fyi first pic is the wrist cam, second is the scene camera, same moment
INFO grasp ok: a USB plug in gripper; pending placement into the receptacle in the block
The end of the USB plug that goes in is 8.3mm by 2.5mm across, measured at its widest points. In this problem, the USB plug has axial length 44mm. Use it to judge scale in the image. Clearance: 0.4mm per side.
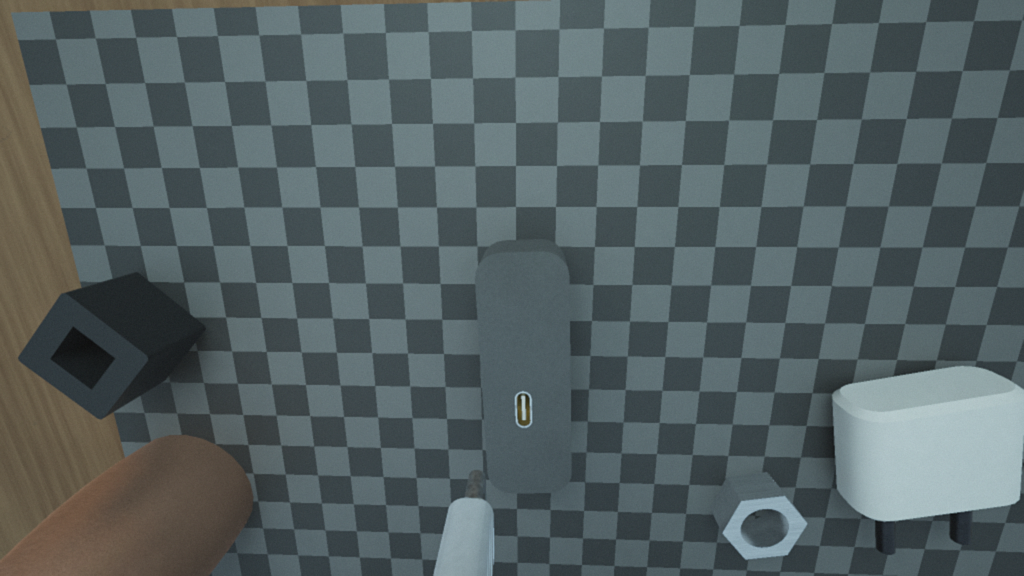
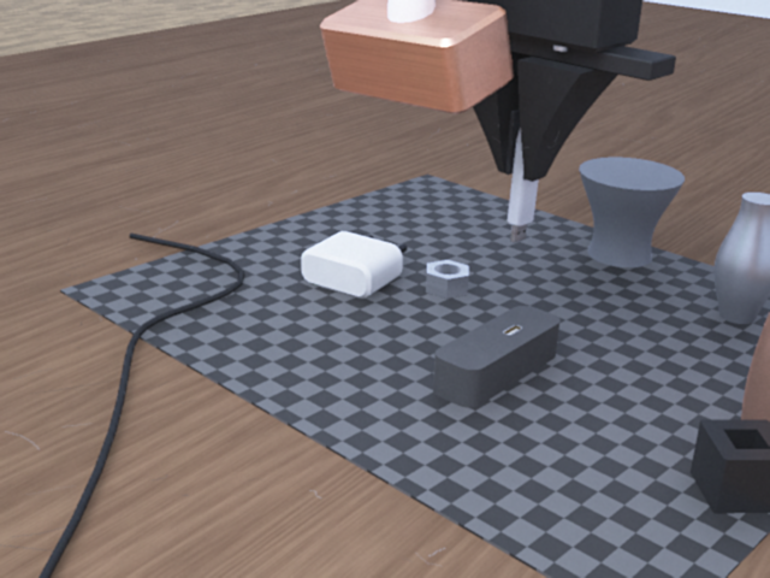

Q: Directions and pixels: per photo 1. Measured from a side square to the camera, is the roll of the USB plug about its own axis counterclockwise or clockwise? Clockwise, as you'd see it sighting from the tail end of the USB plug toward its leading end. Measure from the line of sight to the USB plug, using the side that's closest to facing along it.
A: counterclockwise
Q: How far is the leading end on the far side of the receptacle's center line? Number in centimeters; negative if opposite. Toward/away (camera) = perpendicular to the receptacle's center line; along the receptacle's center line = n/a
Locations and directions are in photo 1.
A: -1.0
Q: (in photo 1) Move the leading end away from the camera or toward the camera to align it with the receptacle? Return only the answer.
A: away
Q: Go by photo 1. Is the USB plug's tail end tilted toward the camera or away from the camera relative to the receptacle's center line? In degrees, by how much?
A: away, 2.3°
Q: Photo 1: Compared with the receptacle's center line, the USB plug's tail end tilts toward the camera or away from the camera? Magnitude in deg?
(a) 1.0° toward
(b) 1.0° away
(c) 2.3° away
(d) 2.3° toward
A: c
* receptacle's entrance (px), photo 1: [523, 409]
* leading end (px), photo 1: [478, 491]
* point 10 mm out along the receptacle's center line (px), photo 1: [522, 432]
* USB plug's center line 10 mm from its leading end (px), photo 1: [469, 546]
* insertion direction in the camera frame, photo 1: [0.05, -0.27, 0.96]
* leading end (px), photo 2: [517, 239]
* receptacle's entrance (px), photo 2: [512, 330]
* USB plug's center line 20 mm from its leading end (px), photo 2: [524, 187]
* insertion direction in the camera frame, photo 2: [-0.04, 0.91, 0.42]
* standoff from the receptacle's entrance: 4.3 cm
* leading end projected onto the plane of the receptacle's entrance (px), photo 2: [507, 344]
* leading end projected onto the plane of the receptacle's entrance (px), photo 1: [498, 367]
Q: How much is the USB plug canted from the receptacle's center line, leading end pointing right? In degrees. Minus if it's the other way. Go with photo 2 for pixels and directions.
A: -1.4
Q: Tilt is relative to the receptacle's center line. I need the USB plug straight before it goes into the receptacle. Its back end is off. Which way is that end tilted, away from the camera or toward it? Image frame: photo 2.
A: Away from the camera.
